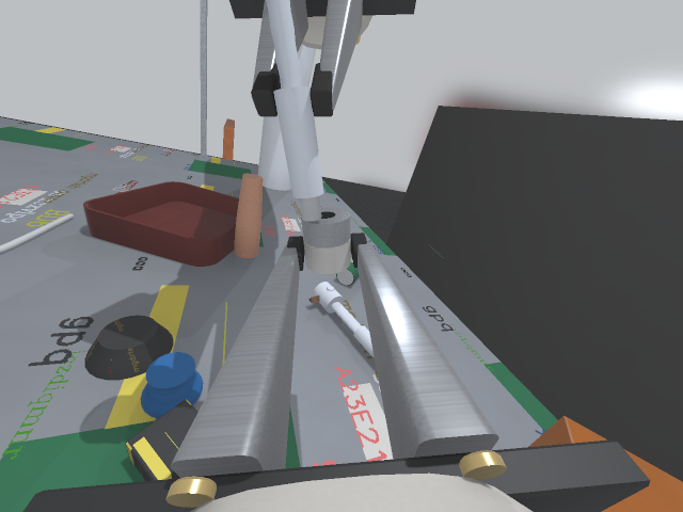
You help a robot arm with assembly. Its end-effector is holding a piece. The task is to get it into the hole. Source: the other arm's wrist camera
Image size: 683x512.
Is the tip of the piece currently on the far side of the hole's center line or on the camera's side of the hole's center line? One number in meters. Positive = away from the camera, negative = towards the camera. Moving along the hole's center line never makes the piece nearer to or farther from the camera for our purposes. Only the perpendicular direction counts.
-0.0080

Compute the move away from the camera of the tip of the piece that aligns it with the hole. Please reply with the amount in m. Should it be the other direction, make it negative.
0.0080

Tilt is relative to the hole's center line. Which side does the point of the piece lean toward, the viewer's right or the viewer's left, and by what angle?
The viewer's right, 4°

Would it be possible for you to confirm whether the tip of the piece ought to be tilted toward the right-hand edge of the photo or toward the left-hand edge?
It ought to be tilted toward the left-hand edge.

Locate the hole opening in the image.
(325, 215)

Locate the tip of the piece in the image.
(312, 218)

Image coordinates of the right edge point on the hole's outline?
(335, 214)

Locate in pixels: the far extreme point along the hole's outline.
(325, 211)

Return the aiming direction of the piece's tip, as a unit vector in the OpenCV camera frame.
[0.10, 0.88, 0.46]

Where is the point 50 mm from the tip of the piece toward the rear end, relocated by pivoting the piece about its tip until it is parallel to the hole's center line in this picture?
(299, 62)

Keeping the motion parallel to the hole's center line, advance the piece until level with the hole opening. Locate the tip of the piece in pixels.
(312, 222)
